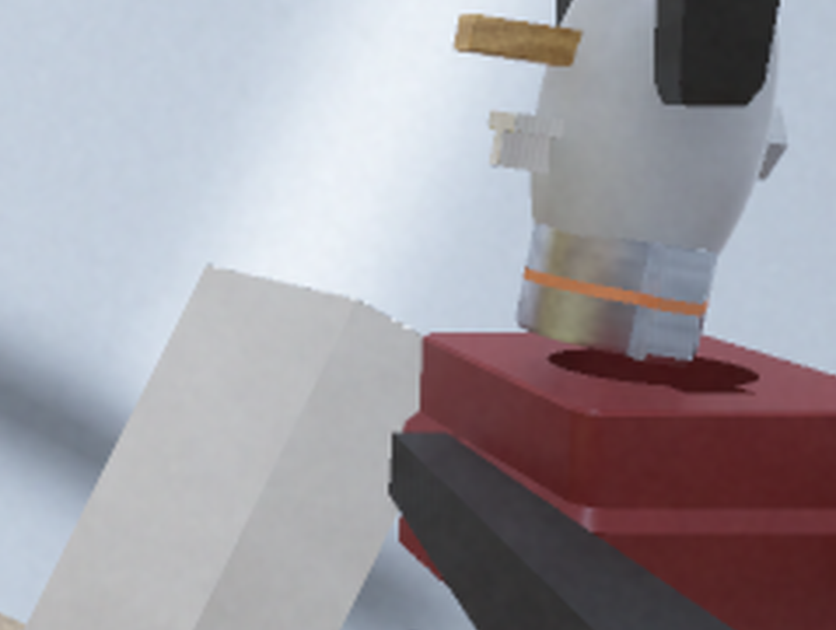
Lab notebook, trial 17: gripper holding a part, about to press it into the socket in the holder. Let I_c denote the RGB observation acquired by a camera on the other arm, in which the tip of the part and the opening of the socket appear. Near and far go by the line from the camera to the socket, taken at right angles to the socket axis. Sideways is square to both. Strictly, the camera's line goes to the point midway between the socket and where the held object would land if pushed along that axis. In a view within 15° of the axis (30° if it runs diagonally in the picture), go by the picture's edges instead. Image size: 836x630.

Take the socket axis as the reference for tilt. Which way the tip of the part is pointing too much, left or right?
It points too much to the left.
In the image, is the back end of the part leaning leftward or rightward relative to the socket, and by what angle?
Rightward, 7.7°
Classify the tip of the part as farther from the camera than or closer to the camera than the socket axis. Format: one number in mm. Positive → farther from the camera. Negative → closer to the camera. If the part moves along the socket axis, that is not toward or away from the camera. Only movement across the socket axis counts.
-2.9
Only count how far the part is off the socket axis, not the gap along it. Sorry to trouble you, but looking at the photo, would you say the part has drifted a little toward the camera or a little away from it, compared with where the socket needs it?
toward
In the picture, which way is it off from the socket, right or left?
left
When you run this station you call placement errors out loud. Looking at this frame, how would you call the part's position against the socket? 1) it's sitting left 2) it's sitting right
1
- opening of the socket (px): (649, 366)
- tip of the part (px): (602, 342)
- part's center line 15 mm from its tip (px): (635, 183)
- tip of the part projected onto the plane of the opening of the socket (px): (600, 368)
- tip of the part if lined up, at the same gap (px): (651, 341)
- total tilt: 8.7°
